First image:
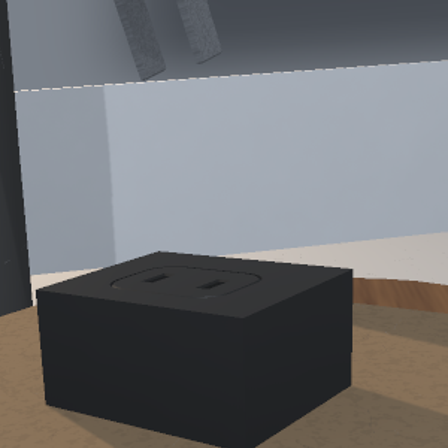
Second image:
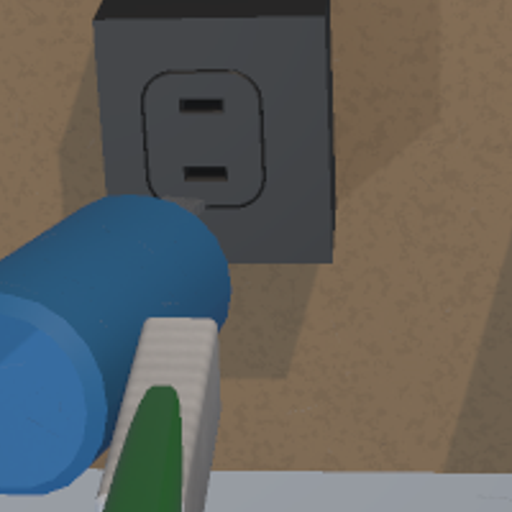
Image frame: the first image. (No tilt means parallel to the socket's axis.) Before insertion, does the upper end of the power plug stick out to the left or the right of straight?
left

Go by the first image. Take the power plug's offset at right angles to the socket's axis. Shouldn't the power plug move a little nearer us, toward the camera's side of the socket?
Yes

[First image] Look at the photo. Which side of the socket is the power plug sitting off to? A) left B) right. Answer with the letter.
B

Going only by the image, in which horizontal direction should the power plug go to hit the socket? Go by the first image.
Leftward

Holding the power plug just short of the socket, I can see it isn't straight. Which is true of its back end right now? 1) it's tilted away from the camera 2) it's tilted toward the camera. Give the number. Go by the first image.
2

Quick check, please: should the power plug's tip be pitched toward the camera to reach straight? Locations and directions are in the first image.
Yes

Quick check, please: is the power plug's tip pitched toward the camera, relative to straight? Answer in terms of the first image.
No
